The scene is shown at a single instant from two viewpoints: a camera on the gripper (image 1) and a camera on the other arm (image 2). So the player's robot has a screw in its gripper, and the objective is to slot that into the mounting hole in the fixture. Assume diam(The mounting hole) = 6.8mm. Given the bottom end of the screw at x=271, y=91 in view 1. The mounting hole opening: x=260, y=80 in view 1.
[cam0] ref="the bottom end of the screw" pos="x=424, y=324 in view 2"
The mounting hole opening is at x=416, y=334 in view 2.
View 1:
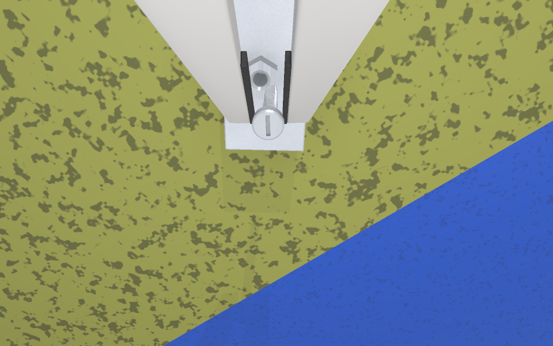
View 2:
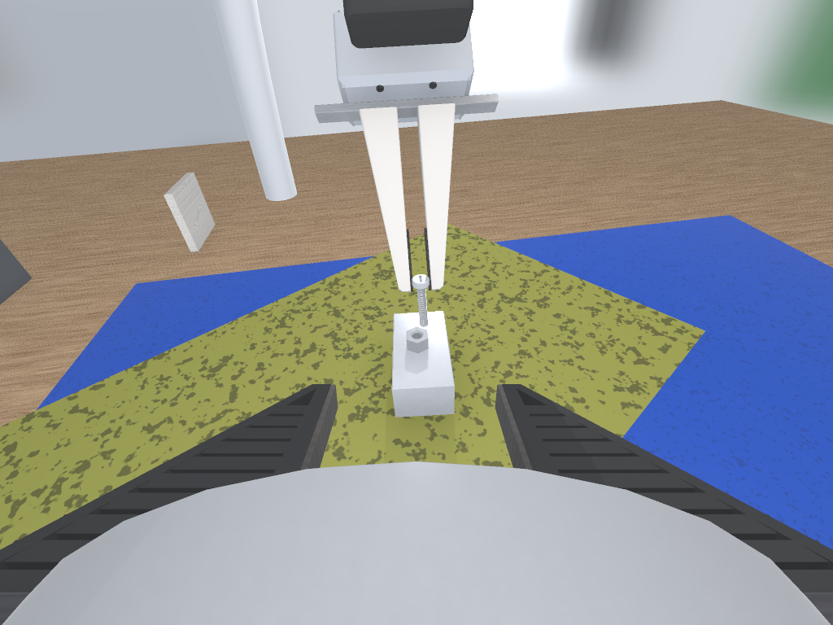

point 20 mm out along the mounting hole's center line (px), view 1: x=258, y=93
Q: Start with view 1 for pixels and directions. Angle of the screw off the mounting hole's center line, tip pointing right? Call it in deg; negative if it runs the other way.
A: 1
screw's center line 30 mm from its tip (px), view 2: x=421, y=290
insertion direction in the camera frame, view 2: [0.05, 0.78, 0.62]
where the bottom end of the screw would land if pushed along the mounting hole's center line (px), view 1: x=271, y=84
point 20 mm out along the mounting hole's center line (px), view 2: x=415, y=313
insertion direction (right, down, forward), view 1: [0.00, -0.49, 0.87]
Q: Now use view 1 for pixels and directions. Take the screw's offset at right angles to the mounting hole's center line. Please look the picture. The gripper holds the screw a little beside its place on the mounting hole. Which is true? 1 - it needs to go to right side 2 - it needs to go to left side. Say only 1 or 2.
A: 2
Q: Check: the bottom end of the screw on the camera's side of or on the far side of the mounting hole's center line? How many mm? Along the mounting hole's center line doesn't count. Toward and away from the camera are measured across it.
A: far side, 1.3 mm
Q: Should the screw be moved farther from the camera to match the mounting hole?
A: No
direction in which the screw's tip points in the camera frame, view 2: [0.07, 0.77, 0.63]
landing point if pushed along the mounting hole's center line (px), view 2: x=424, y=335
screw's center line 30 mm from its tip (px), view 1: x=269, y=116
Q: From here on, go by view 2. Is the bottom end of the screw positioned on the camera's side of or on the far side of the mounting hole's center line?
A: camera's side
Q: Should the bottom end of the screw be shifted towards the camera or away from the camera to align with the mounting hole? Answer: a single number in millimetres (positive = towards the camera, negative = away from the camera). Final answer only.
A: -1.5
